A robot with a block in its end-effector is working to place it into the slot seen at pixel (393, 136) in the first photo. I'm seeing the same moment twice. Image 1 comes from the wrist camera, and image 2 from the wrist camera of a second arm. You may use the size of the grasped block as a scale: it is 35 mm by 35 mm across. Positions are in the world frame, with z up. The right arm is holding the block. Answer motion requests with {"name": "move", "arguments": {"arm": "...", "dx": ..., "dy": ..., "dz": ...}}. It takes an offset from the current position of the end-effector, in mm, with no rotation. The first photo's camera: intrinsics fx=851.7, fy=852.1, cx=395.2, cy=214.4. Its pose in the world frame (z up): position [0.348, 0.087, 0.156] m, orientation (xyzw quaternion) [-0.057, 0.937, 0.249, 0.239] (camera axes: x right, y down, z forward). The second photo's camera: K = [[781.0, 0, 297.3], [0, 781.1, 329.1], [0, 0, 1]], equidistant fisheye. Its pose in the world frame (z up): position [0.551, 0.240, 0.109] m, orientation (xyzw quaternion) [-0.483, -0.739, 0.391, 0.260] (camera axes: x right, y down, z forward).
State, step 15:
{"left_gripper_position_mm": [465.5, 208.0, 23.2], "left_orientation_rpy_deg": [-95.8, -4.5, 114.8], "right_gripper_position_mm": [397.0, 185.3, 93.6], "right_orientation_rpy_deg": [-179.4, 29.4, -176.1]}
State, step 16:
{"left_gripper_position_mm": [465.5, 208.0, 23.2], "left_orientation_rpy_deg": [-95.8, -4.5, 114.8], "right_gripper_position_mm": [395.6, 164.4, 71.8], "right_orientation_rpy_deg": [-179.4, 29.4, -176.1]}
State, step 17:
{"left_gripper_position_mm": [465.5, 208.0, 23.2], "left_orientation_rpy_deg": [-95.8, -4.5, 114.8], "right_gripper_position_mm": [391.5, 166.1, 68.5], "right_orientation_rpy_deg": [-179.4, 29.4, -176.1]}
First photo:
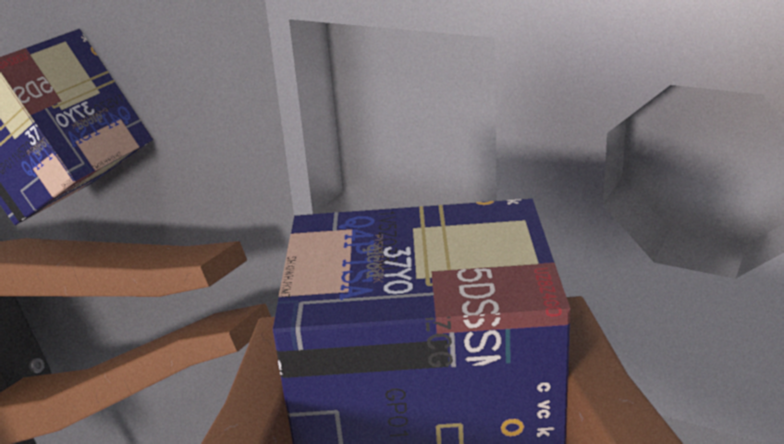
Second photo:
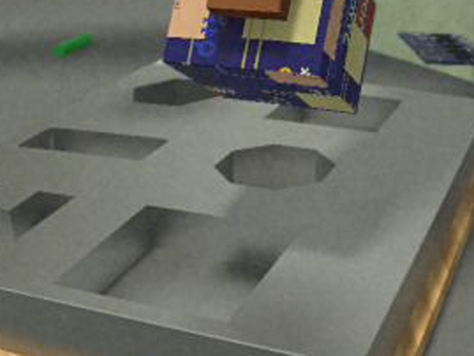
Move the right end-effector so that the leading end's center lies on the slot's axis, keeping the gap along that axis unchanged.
{"name": "move", "arguments": {"arm": "right", "dx": 23.0, "dy": -10.3, "dz": 0.0}}
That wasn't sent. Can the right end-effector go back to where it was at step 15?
{"name": "move", "arguments": {"arm": "right", "dx": 5.5, "dy": 19.2, "dz": 25.1}}
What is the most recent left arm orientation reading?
[-95.8, -4.5, 114.8]
